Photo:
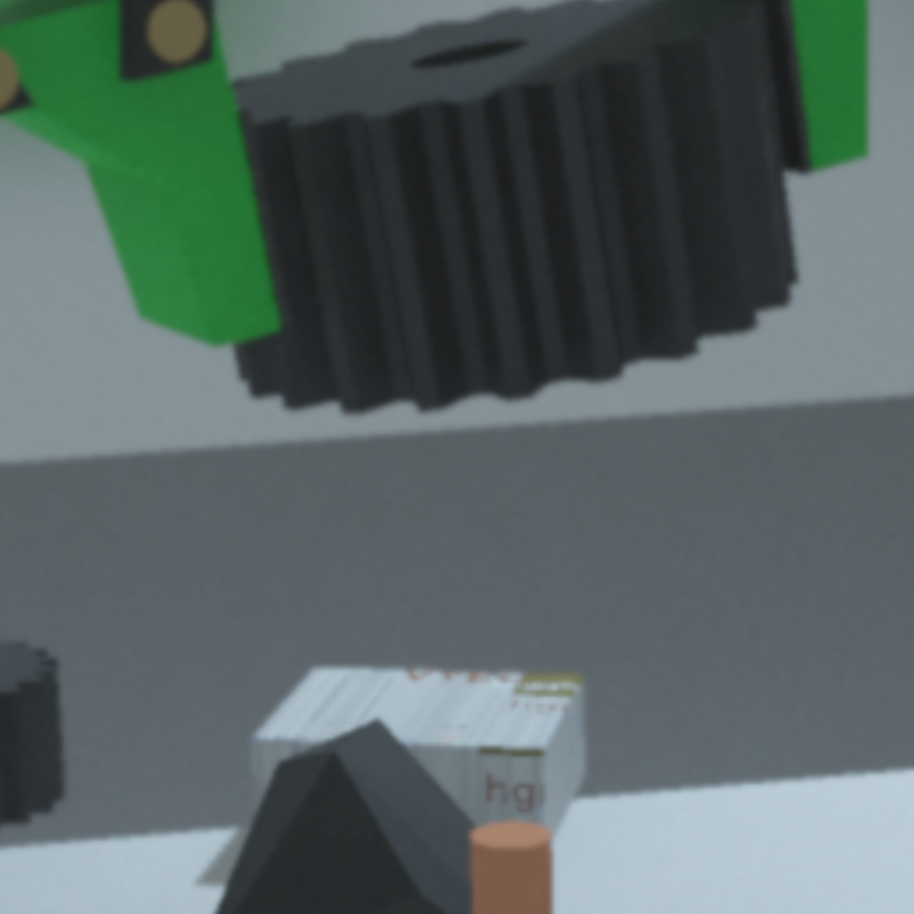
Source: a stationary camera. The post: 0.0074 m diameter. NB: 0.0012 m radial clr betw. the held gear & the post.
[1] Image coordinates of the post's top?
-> [511, 834]
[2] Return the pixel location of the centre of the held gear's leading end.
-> [514, 326]
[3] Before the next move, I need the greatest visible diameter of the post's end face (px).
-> 81 px
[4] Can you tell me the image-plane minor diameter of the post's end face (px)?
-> 26 px
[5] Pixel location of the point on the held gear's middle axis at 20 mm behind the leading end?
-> [475, 94]
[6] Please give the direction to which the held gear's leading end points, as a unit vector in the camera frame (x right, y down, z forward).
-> [0.21, 0.92, 0.32]
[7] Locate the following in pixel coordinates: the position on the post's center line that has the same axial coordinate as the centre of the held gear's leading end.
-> [498, 322]
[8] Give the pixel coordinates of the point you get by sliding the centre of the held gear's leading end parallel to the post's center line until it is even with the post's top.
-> [525, 844]
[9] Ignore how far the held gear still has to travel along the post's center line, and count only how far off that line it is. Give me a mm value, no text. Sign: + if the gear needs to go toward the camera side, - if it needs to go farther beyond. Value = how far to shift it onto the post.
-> -2.8
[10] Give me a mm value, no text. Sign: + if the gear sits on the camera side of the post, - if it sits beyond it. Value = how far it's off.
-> 2.8
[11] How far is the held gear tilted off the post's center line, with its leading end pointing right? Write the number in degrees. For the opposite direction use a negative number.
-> 7.9
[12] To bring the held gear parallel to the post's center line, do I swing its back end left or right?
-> Right
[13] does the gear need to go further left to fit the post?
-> yes
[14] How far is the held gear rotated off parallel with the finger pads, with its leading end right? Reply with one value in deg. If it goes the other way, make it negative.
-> 0.0
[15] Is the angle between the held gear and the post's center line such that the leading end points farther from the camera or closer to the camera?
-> Farther
